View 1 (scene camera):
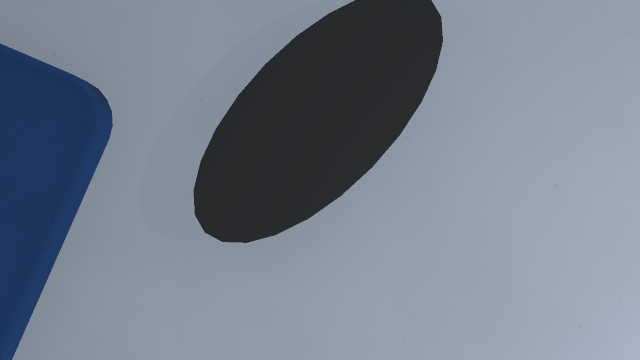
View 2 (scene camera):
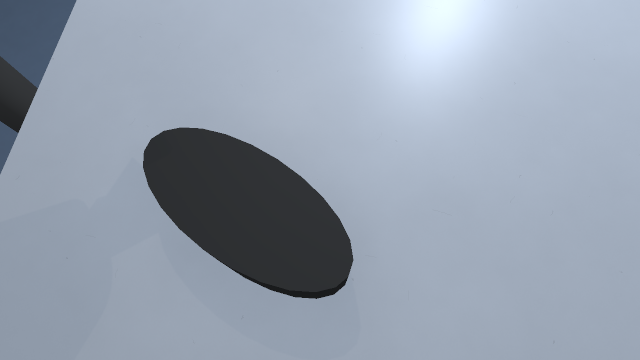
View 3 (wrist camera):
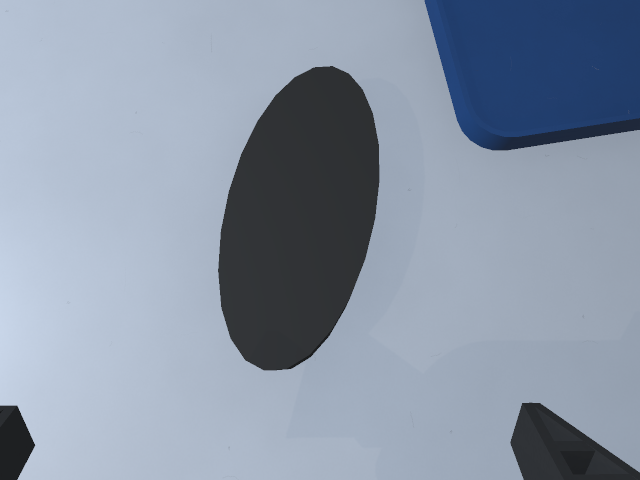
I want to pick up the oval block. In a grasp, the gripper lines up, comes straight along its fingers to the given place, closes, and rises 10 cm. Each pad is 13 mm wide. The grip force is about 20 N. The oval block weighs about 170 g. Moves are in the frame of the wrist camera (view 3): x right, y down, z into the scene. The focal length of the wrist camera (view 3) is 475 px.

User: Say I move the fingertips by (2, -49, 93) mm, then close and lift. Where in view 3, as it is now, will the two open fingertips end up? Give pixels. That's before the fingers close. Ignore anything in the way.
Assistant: (168, 220) and (429, 220)

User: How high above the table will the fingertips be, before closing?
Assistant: 20 mm

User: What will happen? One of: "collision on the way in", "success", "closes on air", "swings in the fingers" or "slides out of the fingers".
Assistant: success
